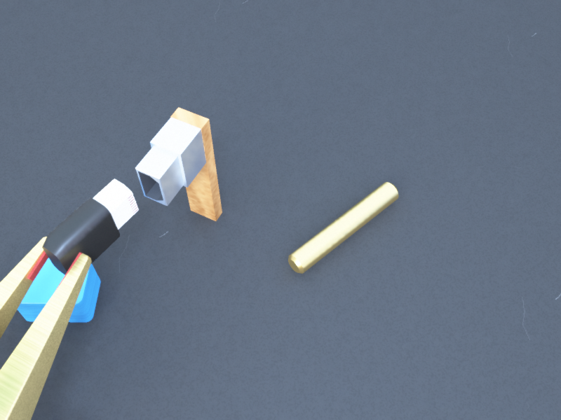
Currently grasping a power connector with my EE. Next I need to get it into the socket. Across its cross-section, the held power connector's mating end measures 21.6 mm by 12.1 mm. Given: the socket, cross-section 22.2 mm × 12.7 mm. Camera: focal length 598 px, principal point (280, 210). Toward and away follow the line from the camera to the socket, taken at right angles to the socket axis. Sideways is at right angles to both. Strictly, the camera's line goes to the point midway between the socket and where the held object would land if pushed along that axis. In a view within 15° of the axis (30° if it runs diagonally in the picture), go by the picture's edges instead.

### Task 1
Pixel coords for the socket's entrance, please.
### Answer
(151, 187)
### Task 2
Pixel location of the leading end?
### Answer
(127, 196)
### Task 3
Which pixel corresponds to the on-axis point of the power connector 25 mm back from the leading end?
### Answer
(93, 227)
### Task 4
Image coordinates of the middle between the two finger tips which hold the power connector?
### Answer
(68, 247)
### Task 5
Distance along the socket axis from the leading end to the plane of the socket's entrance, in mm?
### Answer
11.2 mm
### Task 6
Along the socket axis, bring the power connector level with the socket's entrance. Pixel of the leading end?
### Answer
(139, 181)
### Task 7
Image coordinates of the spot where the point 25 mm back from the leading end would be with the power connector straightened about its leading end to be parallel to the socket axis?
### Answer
(99, 230)
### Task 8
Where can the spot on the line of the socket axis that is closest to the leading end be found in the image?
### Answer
(139, 202)
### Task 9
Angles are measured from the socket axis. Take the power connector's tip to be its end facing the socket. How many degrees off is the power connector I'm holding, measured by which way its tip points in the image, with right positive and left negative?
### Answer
7°
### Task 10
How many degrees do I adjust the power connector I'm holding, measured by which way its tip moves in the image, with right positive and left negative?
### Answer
-7°
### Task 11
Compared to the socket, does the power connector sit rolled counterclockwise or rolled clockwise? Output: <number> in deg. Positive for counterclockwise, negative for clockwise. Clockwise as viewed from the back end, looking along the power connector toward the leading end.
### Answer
+2
